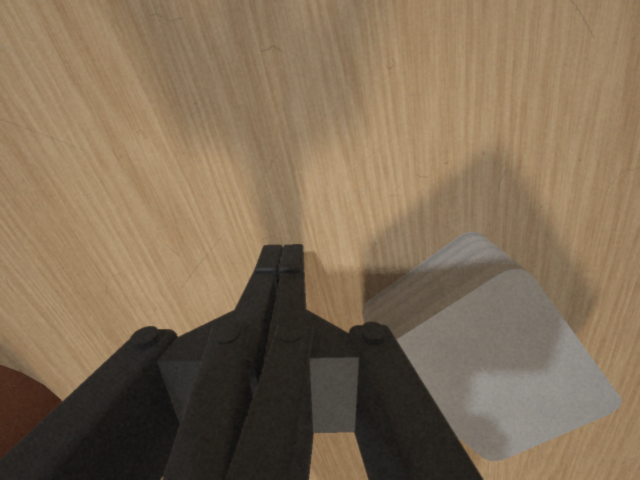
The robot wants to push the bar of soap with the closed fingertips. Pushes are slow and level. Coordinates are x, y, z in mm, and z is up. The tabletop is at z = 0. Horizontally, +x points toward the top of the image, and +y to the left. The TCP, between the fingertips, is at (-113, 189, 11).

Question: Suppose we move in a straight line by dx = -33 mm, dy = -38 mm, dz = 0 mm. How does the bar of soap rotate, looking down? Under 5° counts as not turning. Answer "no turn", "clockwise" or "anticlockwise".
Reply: anticlockwise
